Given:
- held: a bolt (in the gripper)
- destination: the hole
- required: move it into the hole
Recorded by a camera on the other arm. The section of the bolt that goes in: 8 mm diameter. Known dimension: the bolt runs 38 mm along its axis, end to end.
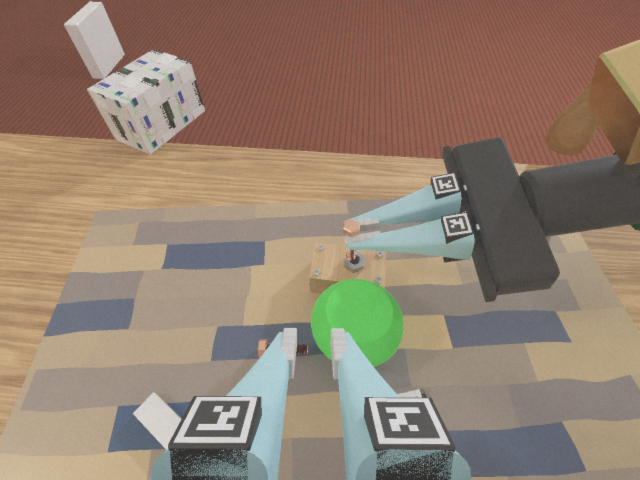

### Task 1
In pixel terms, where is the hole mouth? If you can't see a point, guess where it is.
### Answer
[354, 259]
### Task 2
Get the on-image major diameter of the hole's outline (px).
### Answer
10
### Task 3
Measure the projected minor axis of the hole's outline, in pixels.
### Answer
8
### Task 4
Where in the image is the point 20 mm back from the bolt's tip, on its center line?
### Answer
[351, 241]
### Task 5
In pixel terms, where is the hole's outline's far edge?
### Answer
[354, 255]
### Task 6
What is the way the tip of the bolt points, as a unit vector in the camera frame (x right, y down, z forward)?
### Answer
[0.05, 0.67, 0.74]
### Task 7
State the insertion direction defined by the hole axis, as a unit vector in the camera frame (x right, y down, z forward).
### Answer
[0.00, 0.59, 0.81]
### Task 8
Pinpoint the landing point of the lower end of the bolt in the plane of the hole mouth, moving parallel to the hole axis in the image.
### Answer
[350, 259]
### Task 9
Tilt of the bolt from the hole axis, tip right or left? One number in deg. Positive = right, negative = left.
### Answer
+3
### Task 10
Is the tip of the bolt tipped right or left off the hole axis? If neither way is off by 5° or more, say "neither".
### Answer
neither
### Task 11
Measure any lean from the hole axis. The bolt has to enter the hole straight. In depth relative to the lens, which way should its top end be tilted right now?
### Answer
Toward the lens
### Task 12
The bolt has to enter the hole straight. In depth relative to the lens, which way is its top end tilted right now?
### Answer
Away from the lens
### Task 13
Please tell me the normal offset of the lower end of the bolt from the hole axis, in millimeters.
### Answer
3.2
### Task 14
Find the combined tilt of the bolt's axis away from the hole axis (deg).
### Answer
6
